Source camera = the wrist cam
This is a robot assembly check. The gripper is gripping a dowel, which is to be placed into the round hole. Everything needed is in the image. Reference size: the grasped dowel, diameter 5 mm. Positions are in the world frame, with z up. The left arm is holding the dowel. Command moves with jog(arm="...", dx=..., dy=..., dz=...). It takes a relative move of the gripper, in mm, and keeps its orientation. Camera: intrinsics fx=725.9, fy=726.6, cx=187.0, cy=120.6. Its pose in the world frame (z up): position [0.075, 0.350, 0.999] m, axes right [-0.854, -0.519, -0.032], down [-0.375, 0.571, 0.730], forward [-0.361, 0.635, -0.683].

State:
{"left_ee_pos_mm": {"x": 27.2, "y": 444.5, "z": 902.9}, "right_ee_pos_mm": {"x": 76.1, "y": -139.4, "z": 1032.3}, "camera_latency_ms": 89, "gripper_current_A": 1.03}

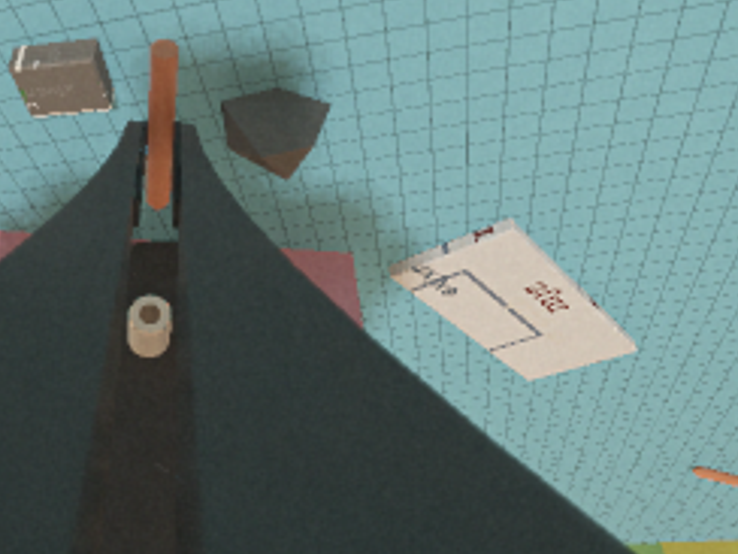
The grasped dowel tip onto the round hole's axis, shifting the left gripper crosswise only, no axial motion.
jog(arm="left", dx=0.3, dy=0.1, dz=4.1)

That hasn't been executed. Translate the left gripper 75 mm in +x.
jog(arm="left", dx=75.0, dy=0.0, dz=0.0)
